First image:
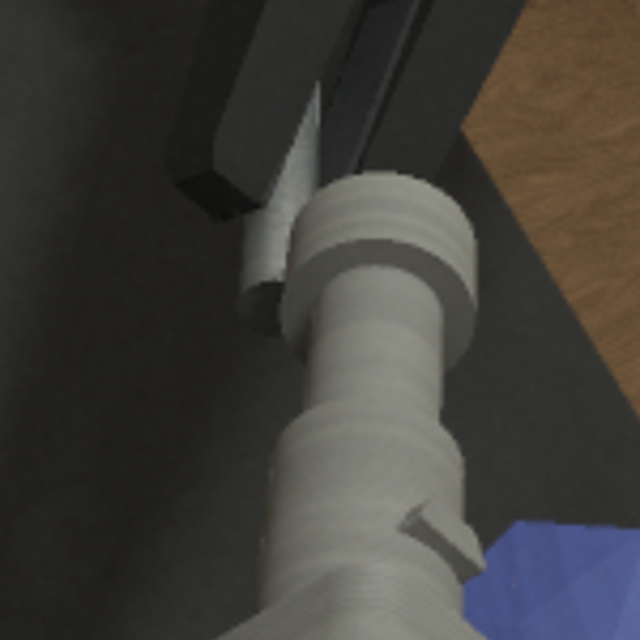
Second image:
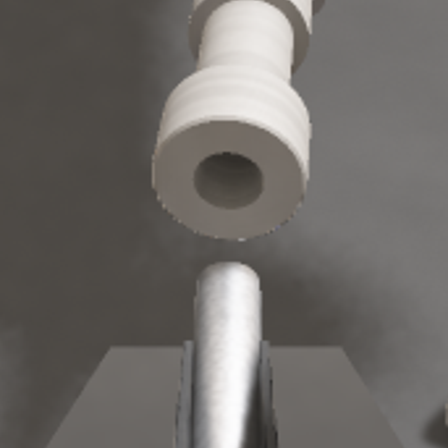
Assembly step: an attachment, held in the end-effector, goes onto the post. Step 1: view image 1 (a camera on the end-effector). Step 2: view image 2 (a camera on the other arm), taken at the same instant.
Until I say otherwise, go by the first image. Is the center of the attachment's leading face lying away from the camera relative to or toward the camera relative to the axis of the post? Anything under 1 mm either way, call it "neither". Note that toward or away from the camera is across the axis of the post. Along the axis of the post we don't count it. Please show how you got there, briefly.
The first image: leading end at (382,247), post at (275,309)
The second image: leading end at (228,181), post at (228,286)
Let g be the gap along the axis, d the offset away from the first image's camera, and s the offset to the right in the first image
s ≈ 7.8 mm
In the first image it looks -4.8 mm out along the axis: 0.66 g + 0.75 d - 0.03 s = -4.8
In the second image it looks 9.0 mm out along the axis: 0.66 g - 0.53 d + 0.54 s = 9.0
Solving: g = 1.4 mm, d = -7.3 mm
Answer: Toward
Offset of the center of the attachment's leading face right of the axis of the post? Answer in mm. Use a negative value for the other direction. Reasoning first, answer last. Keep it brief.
Leading end at (382,247), post at (275,309)
Gap along the axis ≈ 1.4 mm
Pushed straight on, it lands at (381,235)
Its miss has a component of 104.9 px right
Scale that way ≈ 13.51 px/mm
Offset = 104.9 / 13.51 = 7.8 mm
Answer: 7.8
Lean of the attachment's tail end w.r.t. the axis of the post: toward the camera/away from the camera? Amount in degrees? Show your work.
Leading end at (382,247)
30 mm back along its center line: (362,541)
If it were straight, that would be at (384,560)
The difference has a component of 17.8 px toward the camera
At about 11.09 px/mm, that's 17.8 / 11.09 = 1.6 mm
Its tail end leans asin(1.6 / 30) = 3° that way, so its leading end points away from the camera
Answer: Toward, 3 deg
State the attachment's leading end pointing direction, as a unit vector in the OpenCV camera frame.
[0.06, -0.61, 0.79]
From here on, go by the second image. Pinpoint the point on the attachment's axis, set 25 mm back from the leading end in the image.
(249,31)
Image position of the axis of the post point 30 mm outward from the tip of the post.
(231,99)
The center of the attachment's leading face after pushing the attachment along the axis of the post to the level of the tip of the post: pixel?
(228,191)
